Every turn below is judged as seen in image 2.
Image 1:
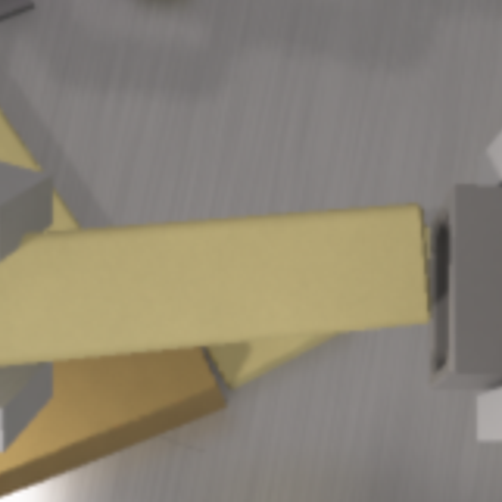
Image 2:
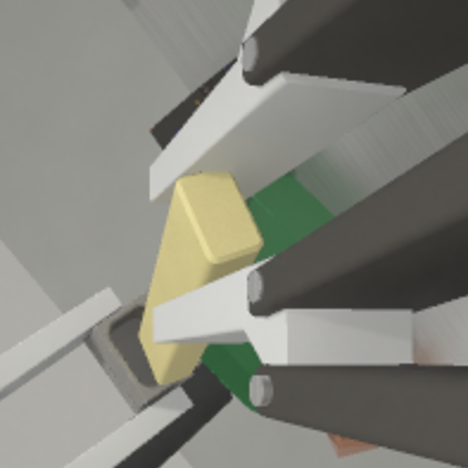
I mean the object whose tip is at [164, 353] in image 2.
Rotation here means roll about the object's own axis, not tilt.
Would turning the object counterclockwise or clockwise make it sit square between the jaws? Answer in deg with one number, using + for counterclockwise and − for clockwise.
-19
